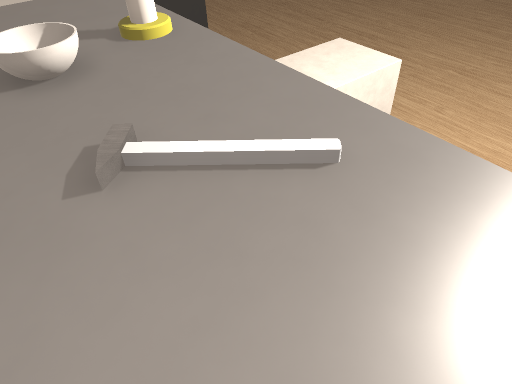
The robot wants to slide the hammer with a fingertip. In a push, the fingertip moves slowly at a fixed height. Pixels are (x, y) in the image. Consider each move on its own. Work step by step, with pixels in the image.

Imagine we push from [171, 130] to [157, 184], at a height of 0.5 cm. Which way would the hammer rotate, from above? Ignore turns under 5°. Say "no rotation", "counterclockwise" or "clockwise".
Center of mass: [132, 150]
Looking along the push, its line passes 3.2 cm left of the center of mass.
Pushing on the left turns it clockwise.
Answer: clockwise

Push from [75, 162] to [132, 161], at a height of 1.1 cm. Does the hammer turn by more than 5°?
Center of mass: [132, 150]
Looking along the push, its line passes 2.0 cm right of the center of mass.
Pushing on the right turns it counterclockwise.
Answer: Yes

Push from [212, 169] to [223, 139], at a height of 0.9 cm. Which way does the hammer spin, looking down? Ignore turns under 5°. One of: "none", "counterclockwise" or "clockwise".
Center of mass: [132, 150]
Looking along the push, its line passes 8.6 cm right of the center of mass.
Pushing on the right turns it counterclockwise.
Answer: counterclockwise

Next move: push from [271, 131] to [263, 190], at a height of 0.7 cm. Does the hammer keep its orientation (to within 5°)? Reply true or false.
Center of mass: [132, 150]
Looking along the push, its line passes 13.4 cm left of the center of mass.
Pushing on the left turns it clockwise.
Answer: false

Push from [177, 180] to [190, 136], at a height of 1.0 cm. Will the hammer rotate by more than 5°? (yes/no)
Center of mass: [132, 150]
Looking along the push, its line passes 5.3 cm right of the center of mass.
Pushing on the right turns it counterclockwise.
Answer: yes
